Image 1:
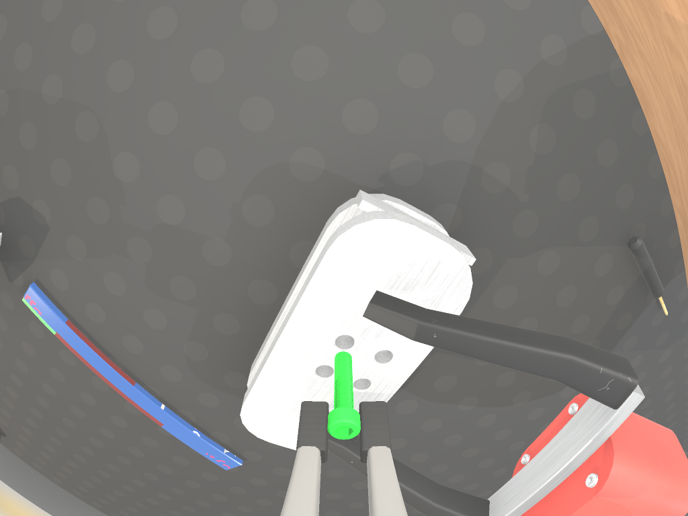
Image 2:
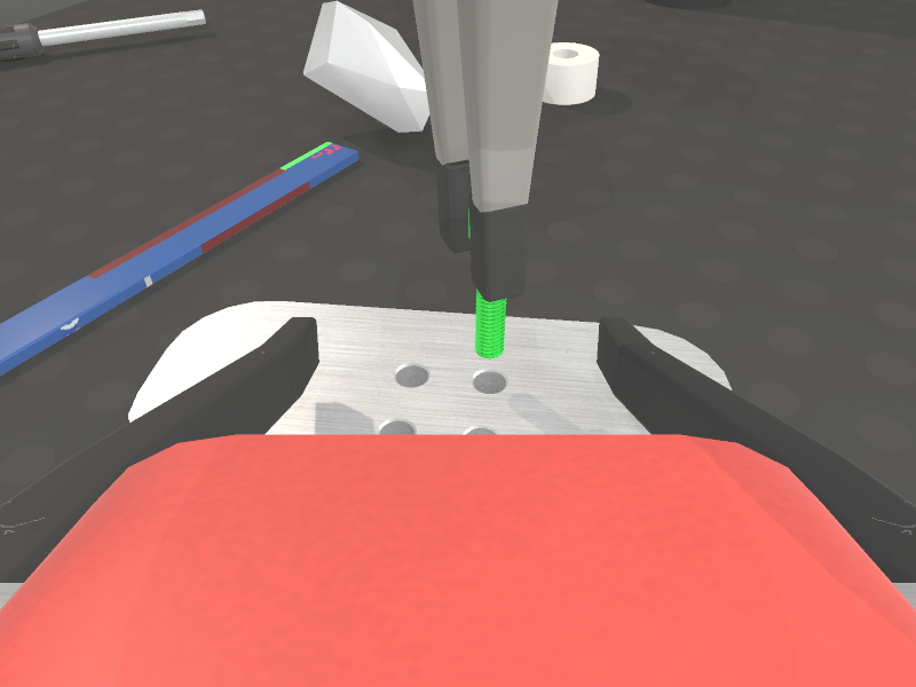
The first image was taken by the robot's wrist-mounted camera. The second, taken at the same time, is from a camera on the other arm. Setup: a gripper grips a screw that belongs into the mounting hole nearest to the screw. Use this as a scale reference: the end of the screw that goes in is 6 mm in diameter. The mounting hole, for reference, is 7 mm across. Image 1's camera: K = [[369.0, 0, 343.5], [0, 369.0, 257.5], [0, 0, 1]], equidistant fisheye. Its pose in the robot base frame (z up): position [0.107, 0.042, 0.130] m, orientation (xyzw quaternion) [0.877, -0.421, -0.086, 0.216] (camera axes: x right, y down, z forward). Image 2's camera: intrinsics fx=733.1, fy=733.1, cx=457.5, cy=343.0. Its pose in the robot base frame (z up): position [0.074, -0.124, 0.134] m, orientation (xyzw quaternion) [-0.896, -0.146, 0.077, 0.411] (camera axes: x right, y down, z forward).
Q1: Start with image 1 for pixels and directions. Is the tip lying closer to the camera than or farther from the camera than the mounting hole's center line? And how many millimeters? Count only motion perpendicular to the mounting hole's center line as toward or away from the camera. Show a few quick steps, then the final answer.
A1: Image 1: tip at [343, 357], mounting hole at [344, 343]
Image 2: tip at [489, 350], mounting hole at [489, 381]
Let g be the gap along the axis, d the offset away from image 1's camera, and s the offset to the right in image 1
s ≈ -0.8 mm
In image 1 it looks 5.0 mm out along the axis: 0.64 g + 0.77 d = 5.0
In image 2 it looks 6.3 mm out along the axis: 0.73 g - 0.29 d - 0.63 s = 6.3
Solving: g = 7.9 mm, d = -0.1 mm
=> closer, 0.1 mm
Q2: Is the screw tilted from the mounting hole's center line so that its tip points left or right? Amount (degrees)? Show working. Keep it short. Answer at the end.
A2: Tip at [343, 357]
30 mm back along its center line: [344, 424]
If it were straight, that would be at [346, 426]
The difference has a component of 2.2 px left
At about 3.53 px/mm, that's 2.2 / 3.53 = 0.6 mm
Its rear end leans asin(0.6 / 30) = 1° that way, so its tip points right
=> right, 1°
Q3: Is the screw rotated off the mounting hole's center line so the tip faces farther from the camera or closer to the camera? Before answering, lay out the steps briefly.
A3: If it were straight, the screw would be seen about 42° from end-on
It's seen about 41° from end-on
Its rear end leans 42 - 41 = 1° closer to the camera, so its tip points farther from the camera
=> farther
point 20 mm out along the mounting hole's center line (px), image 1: [346, 382]
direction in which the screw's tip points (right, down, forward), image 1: [-0.01, -0.42, 0.91]
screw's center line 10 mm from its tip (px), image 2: [490, 310]
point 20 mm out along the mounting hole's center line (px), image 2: [490, 305]
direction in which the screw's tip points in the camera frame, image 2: [0.00, 0.78, 0.63]
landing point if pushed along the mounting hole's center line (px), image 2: [489, 378]
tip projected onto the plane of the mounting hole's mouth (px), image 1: [342, 342]
